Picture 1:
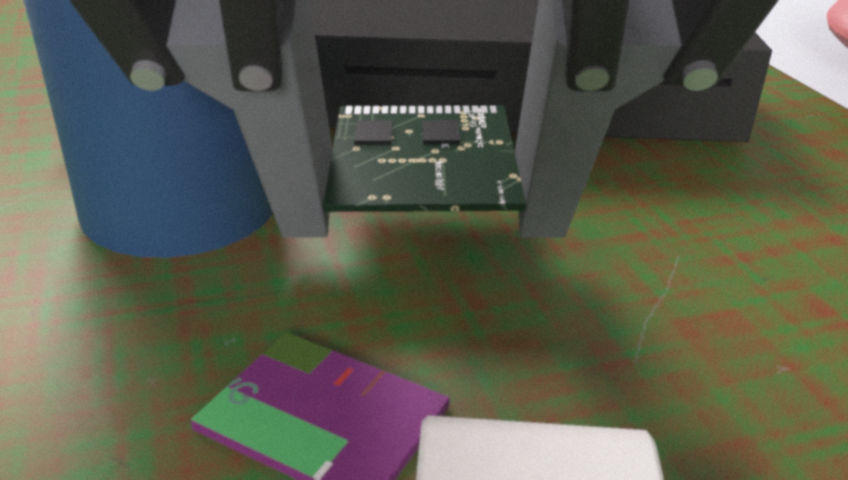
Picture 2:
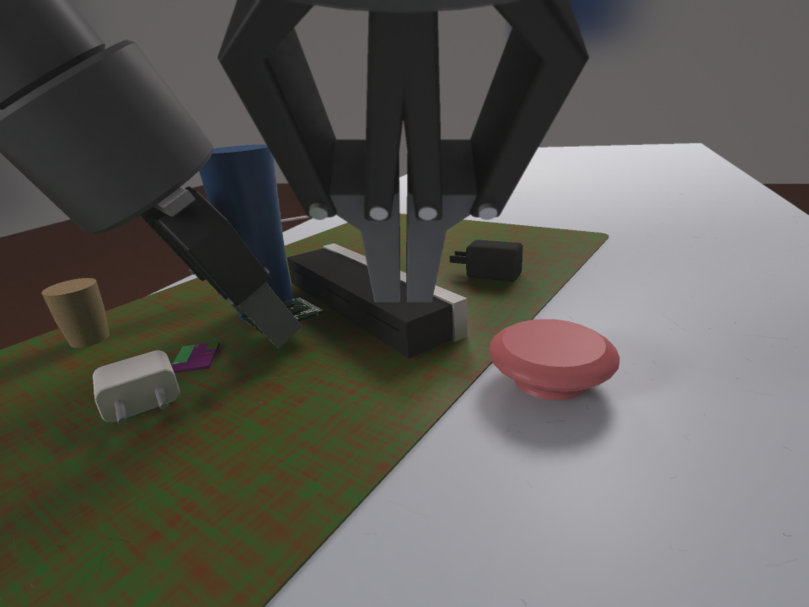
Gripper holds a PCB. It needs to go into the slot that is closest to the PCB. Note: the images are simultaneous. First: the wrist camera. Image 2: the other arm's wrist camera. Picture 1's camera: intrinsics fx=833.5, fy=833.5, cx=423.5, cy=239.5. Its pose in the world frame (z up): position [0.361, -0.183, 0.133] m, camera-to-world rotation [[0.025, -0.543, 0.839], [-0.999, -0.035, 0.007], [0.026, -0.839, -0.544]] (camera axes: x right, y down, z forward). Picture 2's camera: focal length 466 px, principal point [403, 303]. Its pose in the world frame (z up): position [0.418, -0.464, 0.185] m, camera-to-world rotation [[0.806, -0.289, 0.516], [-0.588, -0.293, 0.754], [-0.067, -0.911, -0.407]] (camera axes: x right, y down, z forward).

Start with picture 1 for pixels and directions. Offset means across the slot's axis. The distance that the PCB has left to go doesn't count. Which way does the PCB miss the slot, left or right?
right
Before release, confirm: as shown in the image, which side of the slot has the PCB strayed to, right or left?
Right
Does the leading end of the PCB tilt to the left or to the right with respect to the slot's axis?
left
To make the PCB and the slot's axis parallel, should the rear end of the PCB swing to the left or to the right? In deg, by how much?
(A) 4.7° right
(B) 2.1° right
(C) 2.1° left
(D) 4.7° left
C
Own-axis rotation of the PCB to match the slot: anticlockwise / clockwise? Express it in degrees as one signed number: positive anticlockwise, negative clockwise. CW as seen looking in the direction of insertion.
-1.5
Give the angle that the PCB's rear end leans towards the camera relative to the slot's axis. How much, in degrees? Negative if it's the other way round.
0.4
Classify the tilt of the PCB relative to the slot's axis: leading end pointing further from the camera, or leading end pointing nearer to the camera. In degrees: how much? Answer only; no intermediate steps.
further, 0.4°
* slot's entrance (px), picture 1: [420, 73]
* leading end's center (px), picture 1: [422, 109]
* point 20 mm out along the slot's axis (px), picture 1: [417, 106]
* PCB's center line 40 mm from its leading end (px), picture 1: [424, 197]
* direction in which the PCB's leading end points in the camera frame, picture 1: [-0.01, -0.54, 0.84]
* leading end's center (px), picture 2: [311, 304]
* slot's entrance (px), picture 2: [337, 295]
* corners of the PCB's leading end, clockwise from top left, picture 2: [299, 297], [324, 310], [324, 312], [300, 299]
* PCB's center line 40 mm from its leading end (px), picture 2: [257, 322]
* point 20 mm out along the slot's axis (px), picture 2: [312, 303]
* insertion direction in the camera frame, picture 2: [0.81, -0.29, 0.52]
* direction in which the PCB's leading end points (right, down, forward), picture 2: [0.78, -0.30, 0.55]
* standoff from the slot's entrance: 21.3 mm
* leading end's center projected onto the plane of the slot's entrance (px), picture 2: [338, 295]
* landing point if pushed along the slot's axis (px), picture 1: [424, 73]
